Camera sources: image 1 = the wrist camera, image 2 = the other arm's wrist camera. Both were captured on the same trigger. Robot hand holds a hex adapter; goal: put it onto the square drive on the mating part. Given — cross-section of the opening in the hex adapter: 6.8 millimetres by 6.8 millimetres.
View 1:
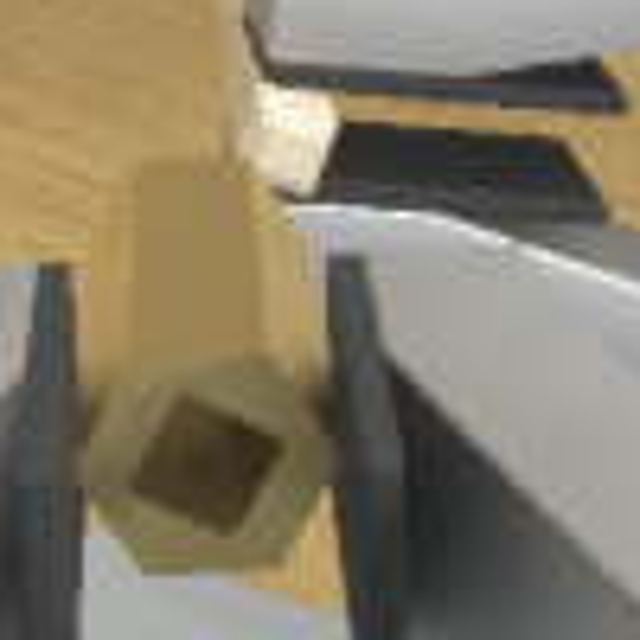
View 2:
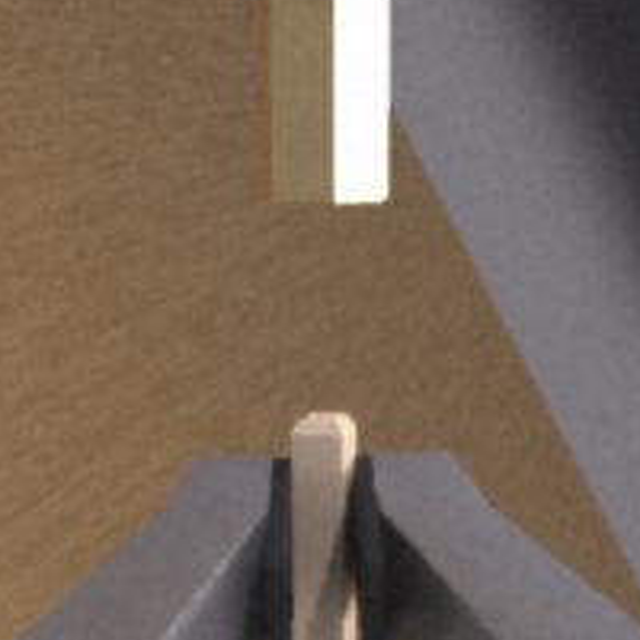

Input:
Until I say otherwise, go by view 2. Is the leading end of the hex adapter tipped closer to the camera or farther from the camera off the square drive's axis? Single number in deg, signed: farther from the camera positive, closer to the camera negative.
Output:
0

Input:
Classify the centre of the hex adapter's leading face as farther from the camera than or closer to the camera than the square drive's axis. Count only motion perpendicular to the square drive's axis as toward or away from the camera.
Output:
farther

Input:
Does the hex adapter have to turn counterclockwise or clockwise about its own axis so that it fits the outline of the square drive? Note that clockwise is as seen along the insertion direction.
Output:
counterclockwise

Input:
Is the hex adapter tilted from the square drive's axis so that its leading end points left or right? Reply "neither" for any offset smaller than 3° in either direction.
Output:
neither

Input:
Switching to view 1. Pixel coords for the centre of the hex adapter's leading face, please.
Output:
[197, 249]

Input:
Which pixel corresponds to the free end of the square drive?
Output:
[285, 153]

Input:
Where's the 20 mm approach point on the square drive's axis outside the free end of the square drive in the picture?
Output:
[299, 242]

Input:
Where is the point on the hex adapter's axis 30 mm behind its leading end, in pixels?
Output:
[205, 431]

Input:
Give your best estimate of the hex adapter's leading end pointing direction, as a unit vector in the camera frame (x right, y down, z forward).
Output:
[-0.01, -0.28, 0.96]

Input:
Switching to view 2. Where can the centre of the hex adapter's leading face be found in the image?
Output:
[323, 199]

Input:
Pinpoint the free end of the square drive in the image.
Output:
[323, 416]

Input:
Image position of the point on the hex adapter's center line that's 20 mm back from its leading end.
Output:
[322, 22]

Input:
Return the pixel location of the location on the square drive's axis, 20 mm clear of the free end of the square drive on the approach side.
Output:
[322, 241]

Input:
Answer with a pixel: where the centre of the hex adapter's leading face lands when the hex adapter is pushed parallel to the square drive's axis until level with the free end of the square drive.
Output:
[324, 402]

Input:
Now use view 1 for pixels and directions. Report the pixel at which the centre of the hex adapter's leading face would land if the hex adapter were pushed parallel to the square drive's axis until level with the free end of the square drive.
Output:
[193, 140]
